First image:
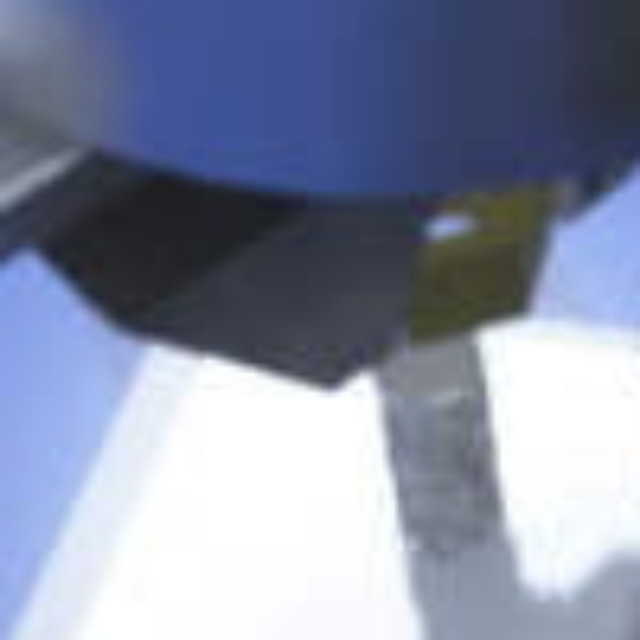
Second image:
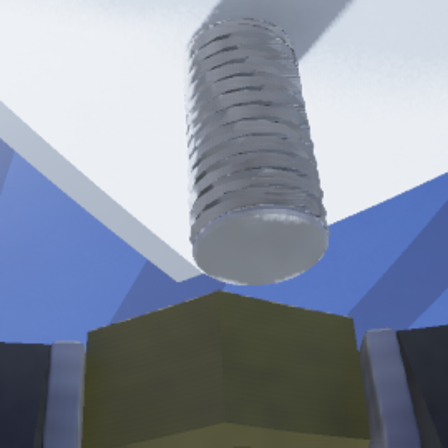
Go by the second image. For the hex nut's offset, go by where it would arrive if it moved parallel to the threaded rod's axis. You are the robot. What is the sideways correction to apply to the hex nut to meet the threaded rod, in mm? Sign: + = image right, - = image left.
+4 mm
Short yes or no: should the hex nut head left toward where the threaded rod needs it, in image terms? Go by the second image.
No
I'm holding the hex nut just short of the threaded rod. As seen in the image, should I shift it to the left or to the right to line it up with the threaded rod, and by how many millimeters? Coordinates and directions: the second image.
To the right, 4 mm
